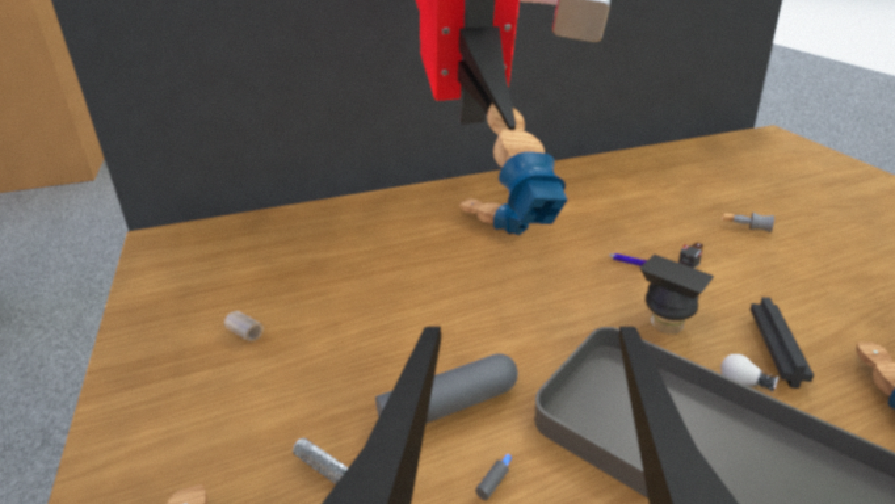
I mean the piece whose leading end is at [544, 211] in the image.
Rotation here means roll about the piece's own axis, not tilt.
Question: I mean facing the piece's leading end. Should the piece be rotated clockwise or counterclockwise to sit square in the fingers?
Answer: counterclockwise
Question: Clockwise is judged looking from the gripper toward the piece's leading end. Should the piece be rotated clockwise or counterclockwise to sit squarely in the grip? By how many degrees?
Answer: clockwise, 16°
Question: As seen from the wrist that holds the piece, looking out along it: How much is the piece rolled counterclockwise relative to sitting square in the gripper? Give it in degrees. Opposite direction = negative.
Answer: 16
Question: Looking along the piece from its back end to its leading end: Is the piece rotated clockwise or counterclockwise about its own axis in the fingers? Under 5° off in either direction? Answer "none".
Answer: counterclockwise
